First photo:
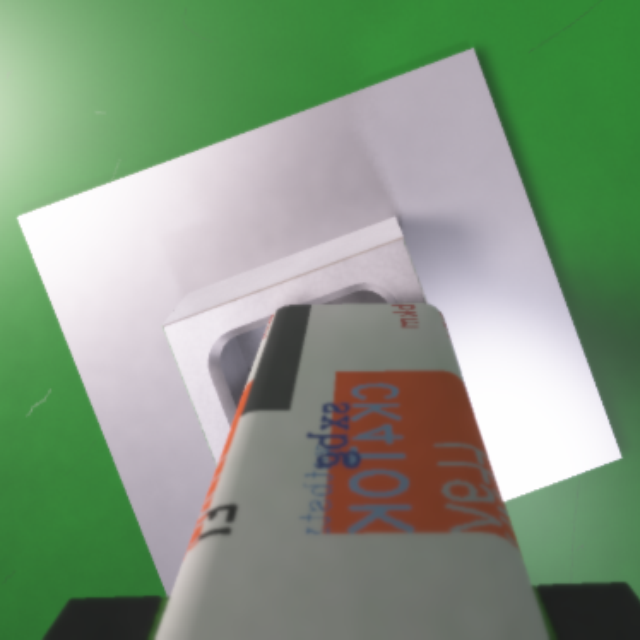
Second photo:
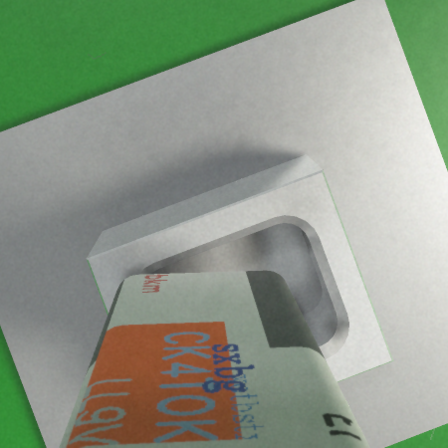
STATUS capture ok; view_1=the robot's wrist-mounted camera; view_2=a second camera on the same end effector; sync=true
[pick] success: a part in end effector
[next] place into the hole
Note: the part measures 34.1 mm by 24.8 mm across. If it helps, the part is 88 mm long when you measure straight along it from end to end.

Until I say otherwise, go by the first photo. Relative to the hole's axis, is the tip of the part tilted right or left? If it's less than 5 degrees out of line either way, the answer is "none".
none
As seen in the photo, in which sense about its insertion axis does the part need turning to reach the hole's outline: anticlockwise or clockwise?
anticlockwise
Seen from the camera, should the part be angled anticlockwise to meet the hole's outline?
Yes
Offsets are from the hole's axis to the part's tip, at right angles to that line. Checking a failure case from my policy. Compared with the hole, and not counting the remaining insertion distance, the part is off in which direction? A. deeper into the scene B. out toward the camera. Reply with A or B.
B
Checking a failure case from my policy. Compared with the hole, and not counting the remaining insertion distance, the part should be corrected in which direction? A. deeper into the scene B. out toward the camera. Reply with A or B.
A
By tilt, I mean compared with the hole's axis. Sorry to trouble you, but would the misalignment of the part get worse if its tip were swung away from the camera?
No
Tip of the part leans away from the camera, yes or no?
No
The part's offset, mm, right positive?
7 mm
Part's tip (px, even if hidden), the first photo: [357, 364]
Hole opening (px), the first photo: [319, 378]
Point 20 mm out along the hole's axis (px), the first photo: [314, 425]
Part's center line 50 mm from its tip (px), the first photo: [355, 530]
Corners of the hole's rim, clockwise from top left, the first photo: [210, 348], [380, 285], [427, 409], [257, 471]
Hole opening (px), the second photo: [240, 310]
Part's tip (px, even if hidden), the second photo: [203, 334]
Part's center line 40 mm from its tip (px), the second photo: [208, 430]
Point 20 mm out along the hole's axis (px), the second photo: [247, 351]
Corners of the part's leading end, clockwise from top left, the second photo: [119, 278], [283, 272], [286, 391], [121, 397]
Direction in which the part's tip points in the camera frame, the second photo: [-0.04, 0.04, 1.00]
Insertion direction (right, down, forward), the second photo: [-0.02, -0.01, 1.00]
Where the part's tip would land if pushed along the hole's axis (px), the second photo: [203, 329]
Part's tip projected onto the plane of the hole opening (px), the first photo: [357, 360]
